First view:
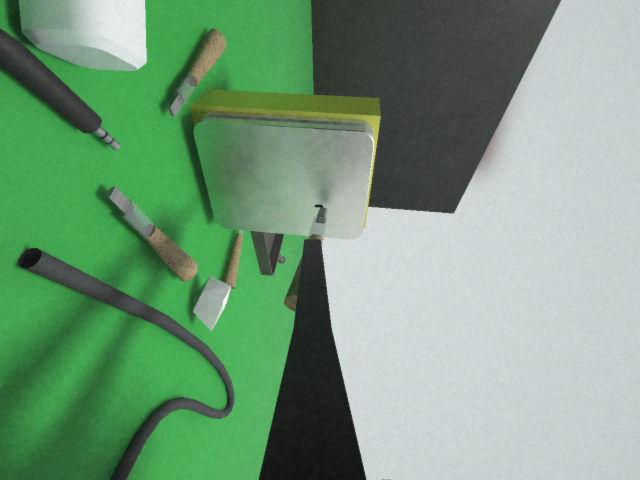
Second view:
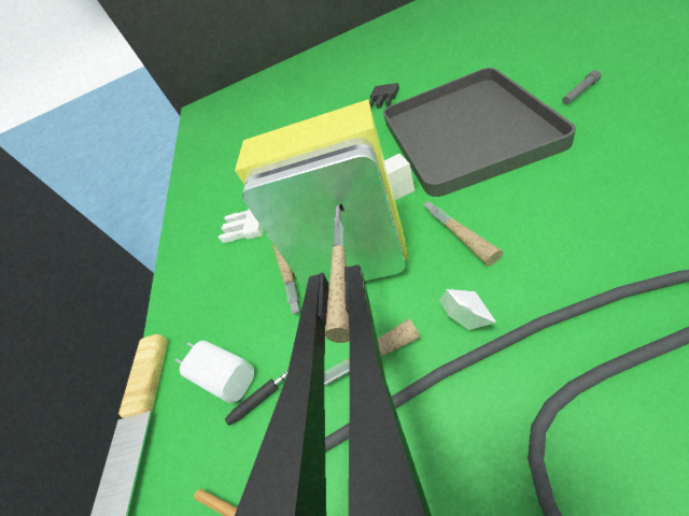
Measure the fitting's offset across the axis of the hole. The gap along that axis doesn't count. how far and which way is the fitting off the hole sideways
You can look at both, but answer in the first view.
3.0 mm right

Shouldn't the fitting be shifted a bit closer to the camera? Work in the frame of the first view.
No

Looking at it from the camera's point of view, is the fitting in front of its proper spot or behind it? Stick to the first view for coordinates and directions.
front
